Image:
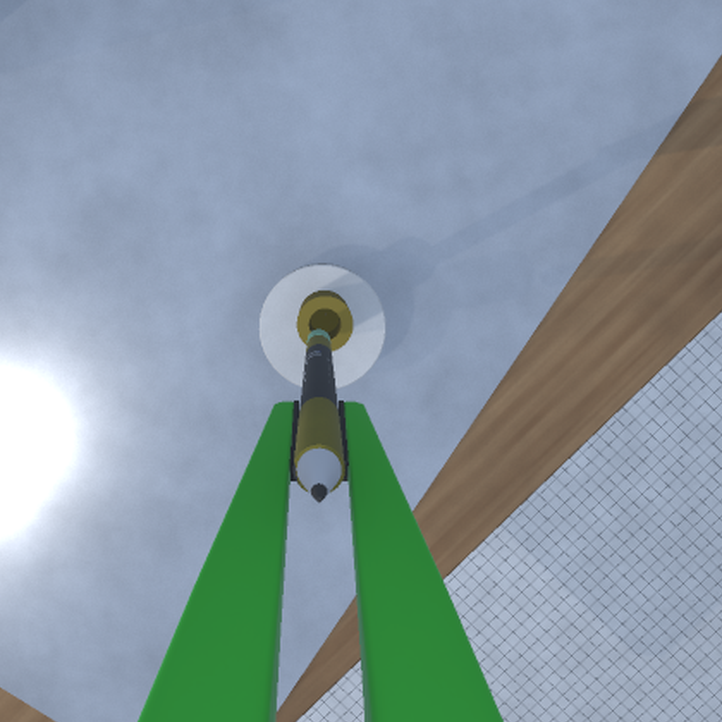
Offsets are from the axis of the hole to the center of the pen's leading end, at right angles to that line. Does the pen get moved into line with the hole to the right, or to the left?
right

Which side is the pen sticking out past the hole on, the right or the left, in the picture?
left

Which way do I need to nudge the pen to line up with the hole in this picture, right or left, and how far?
Right, 3 mm

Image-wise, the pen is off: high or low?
Low

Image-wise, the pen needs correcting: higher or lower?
Higher

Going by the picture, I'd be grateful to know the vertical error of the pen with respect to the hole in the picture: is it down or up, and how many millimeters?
Down, 5 mm
